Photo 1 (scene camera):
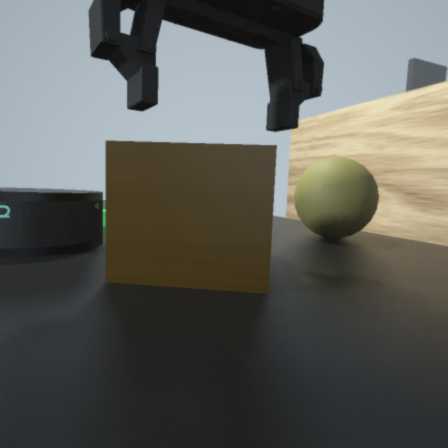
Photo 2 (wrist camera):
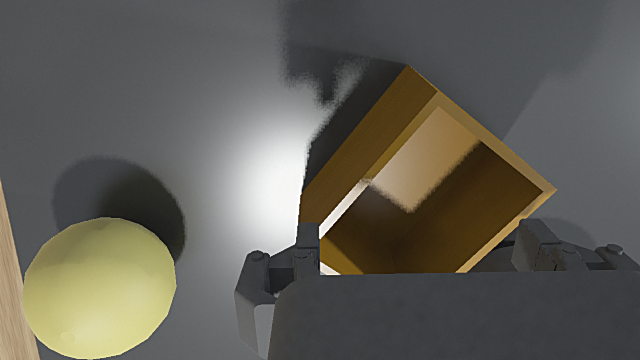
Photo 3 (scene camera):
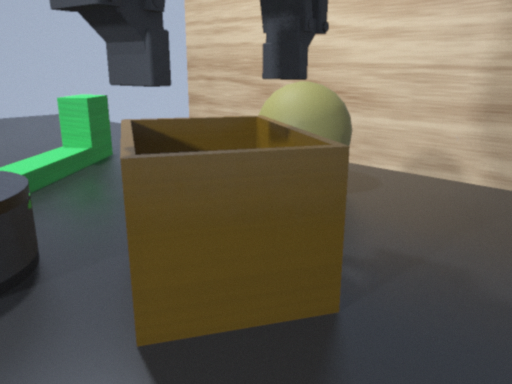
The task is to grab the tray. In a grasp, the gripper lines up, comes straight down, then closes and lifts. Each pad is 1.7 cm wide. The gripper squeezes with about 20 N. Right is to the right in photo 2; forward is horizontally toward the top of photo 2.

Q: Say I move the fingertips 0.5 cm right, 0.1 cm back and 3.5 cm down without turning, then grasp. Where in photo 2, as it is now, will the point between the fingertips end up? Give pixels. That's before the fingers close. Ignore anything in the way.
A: (411, 202)

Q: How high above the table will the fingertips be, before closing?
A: 4.1 cm

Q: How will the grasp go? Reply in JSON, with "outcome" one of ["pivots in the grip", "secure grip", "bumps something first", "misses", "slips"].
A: {"outcome": "bumps something first"}

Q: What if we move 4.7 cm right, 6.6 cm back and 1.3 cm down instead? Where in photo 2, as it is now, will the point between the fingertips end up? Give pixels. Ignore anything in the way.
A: (494, 342)
